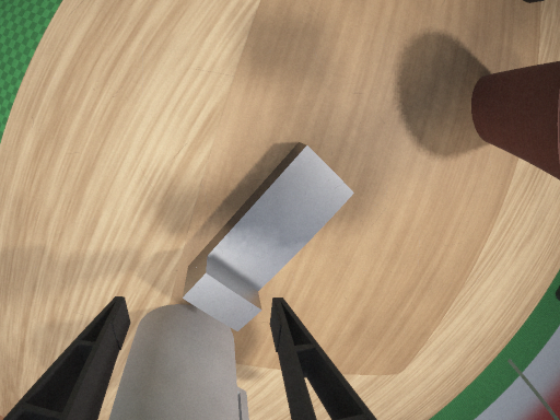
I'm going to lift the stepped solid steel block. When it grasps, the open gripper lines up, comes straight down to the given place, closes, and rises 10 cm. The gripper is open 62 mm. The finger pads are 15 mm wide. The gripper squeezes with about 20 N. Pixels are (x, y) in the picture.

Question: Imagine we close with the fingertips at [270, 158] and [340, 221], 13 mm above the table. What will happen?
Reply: It swings in the fingers, since they grip too far from its center of mass.
